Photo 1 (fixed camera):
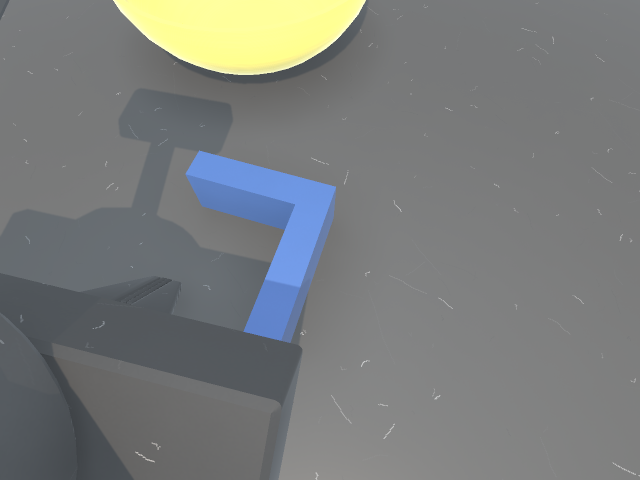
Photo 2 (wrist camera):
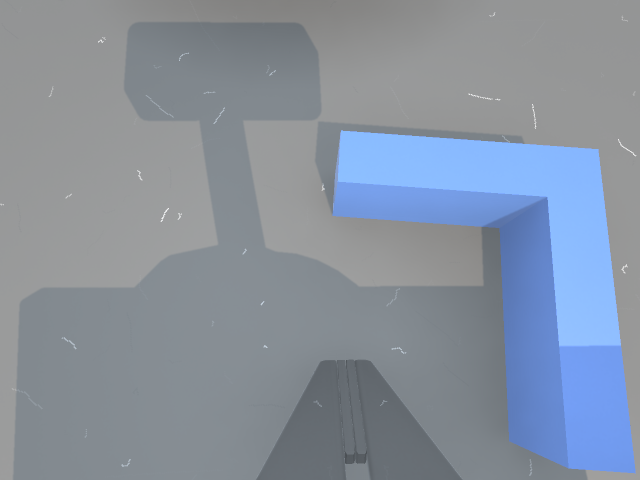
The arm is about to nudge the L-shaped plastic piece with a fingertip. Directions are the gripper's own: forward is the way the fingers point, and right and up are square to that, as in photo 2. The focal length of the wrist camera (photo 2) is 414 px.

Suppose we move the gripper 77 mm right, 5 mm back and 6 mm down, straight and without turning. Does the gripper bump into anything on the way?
Yes.
